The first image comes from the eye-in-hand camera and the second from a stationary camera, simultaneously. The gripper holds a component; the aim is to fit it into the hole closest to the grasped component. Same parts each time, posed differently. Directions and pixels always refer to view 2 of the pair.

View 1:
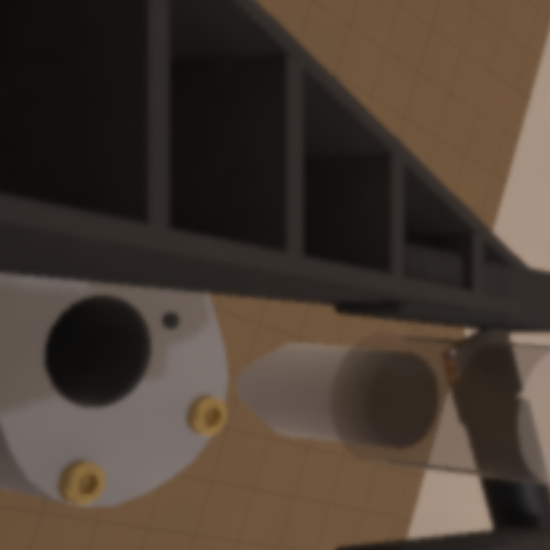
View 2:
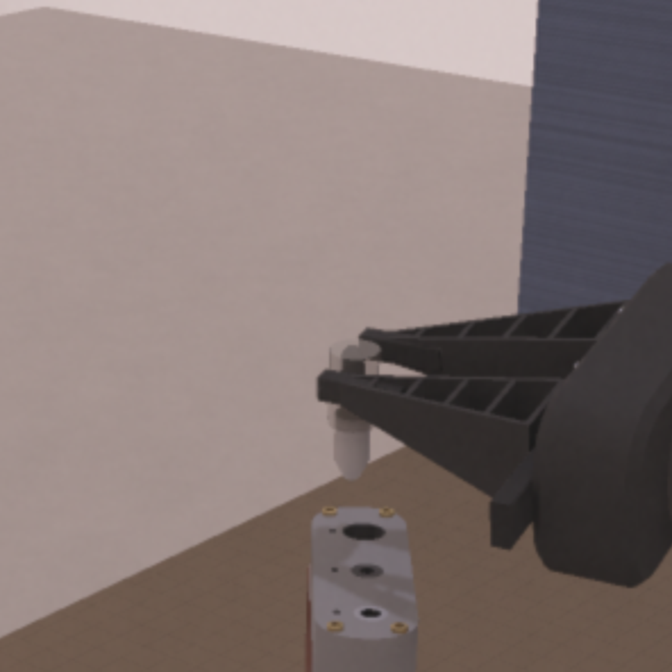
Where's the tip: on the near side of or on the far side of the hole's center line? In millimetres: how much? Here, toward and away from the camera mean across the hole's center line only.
3.1 mm to the far side
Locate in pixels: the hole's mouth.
[363, 531]
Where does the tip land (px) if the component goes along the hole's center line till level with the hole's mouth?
[349, 526]
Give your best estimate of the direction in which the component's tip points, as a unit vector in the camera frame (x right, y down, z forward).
[0.02, 0.88, 0.47]
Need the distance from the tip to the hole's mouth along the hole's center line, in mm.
16.2

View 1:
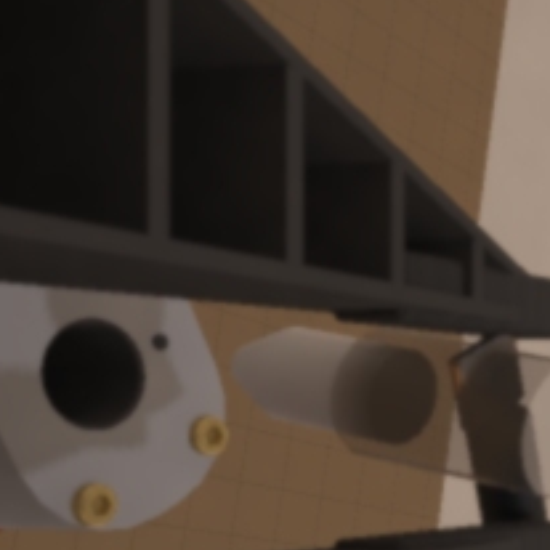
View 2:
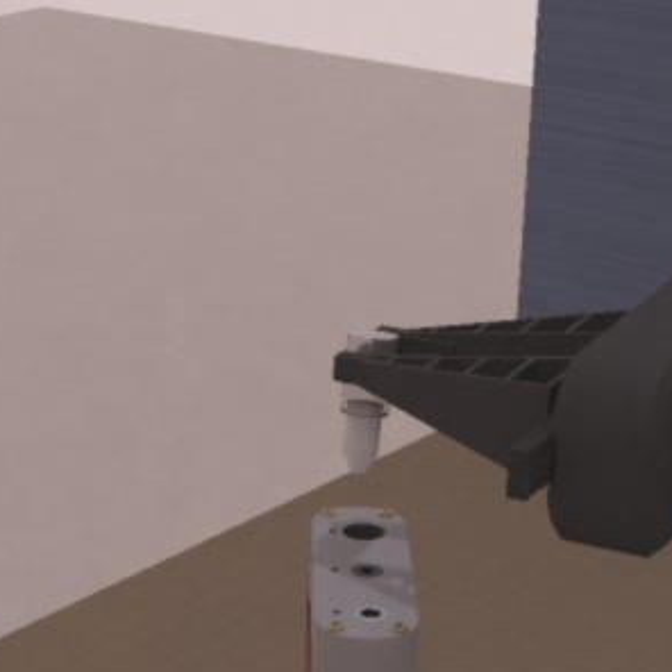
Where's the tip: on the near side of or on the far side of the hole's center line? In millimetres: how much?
0.0 mm
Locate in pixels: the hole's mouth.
[363, 531]
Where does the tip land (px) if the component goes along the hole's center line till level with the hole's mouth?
[355, 531]
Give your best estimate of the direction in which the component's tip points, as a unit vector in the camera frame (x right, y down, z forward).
[-0.08, 0.97, 0.25]
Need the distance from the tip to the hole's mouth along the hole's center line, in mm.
19.1

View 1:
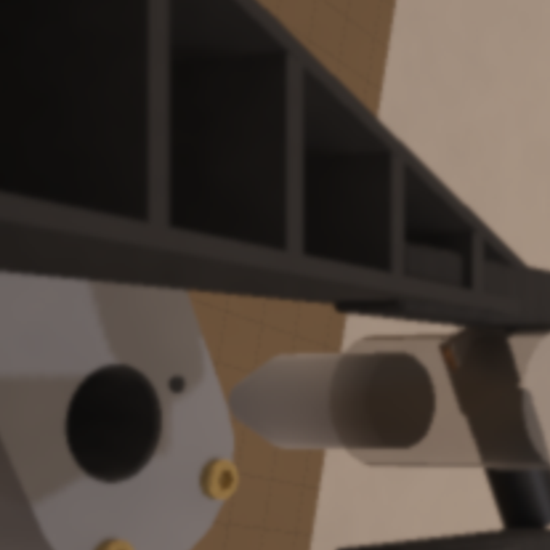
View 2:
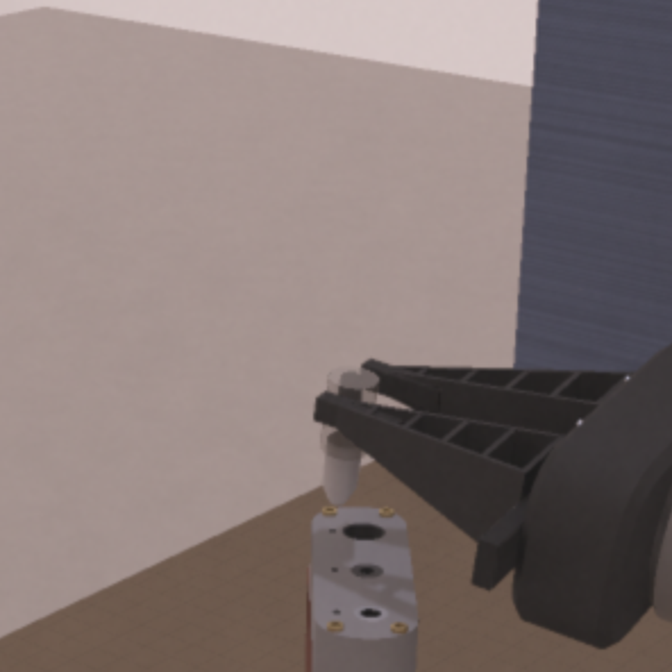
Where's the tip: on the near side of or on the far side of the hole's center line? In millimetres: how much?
0.8 mm to the far side
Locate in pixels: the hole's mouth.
[363, 531]
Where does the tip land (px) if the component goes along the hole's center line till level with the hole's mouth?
[336, 529]
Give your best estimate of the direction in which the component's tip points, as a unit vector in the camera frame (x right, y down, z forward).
[-0.07, 0.86, 0.50]
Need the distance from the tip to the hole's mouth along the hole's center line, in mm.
9.1

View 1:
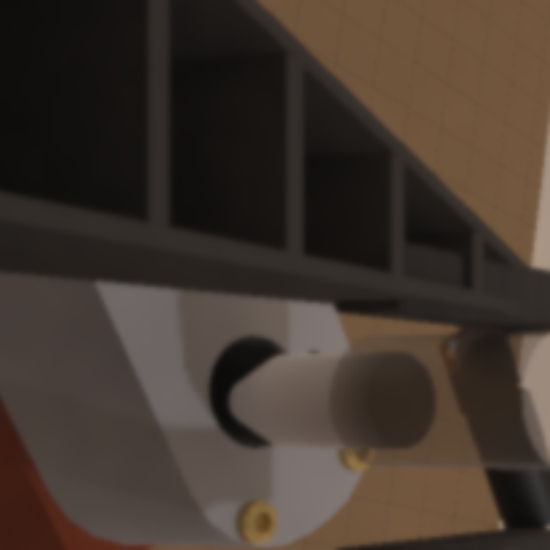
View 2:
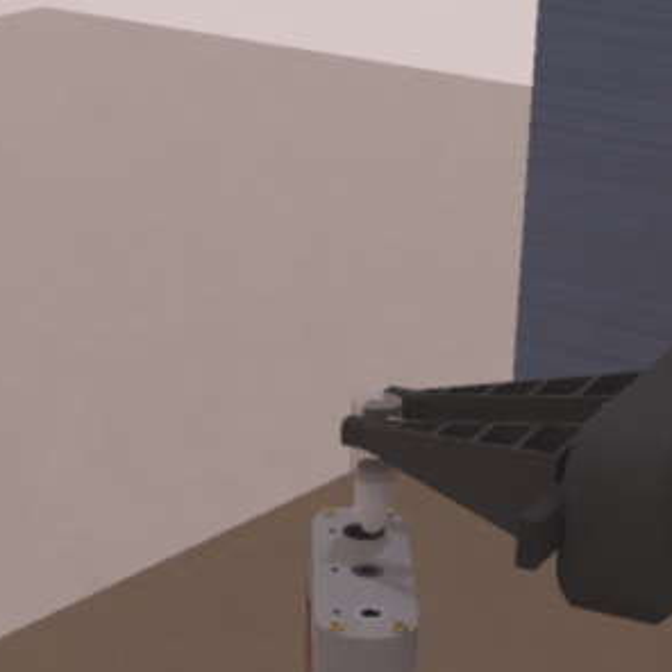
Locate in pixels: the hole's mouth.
[363, 531]
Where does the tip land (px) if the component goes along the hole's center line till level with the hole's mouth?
[371, 531]
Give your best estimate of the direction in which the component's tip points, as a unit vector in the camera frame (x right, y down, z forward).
[0.01, 0.92, 0.40]
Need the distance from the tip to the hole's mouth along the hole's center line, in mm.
0.7

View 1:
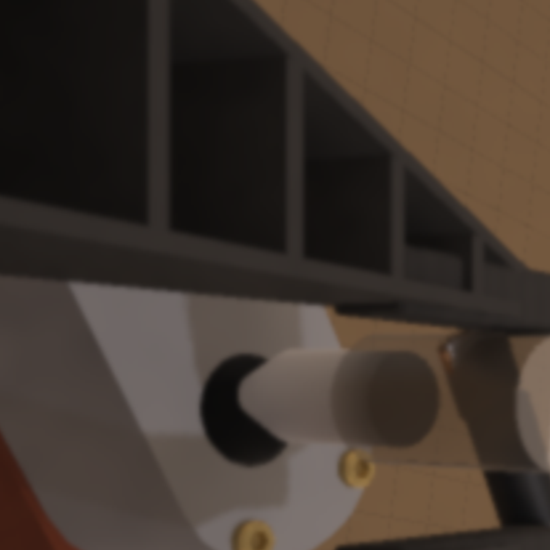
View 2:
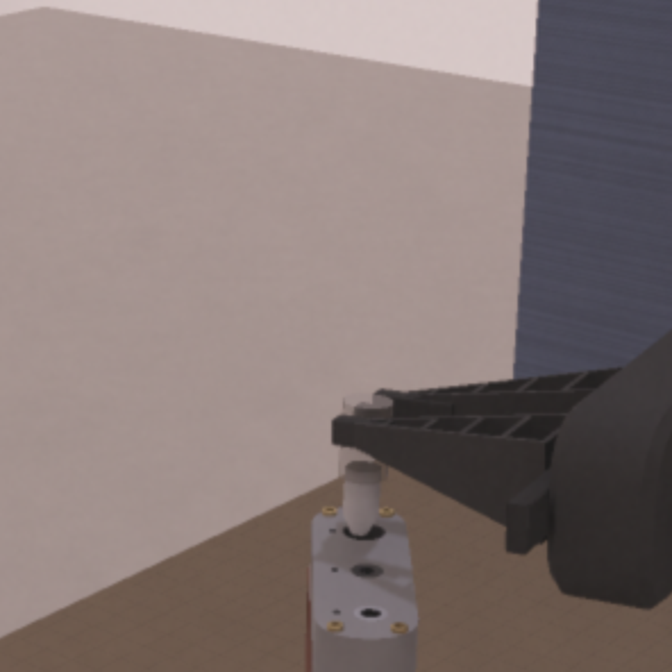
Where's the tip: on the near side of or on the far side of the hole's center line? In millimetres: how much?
1.3 mm to the near side
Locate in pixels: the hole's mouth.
[363, 531]
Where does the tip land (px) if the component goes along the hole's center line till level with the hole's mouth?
[359, 533]
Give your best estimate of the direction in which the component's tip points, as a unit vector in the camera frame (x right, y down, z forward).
[-0.03, 0.94, 0.35]
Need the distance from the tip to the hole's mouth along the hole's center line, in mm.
0.3

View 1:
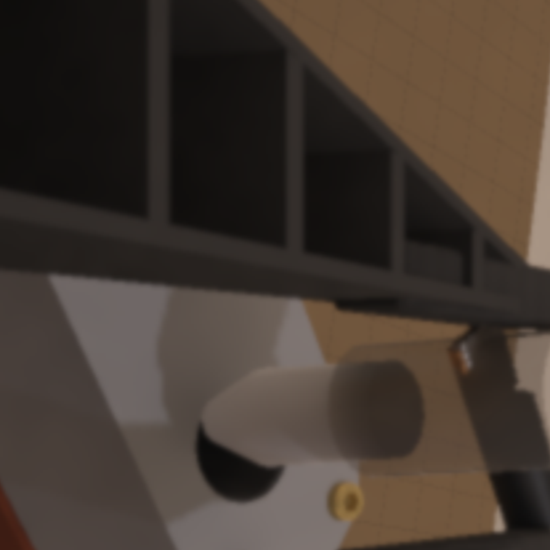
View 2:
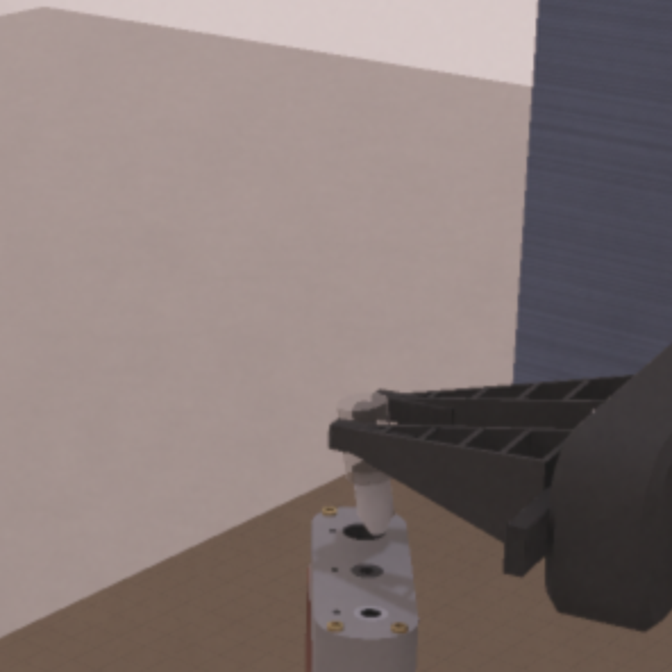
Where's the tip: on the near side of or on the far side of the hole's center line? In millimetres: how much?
5.0 mm to the near side
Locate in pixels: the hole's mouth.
[363, 531]
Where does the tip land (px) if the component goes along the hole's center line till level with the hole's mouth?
[378, 539]
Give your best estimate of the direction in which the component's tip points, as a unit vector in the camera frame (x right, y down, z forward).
[0.16, 0.91, 0.37]
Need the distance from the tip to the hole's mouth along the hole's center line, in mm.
2.5
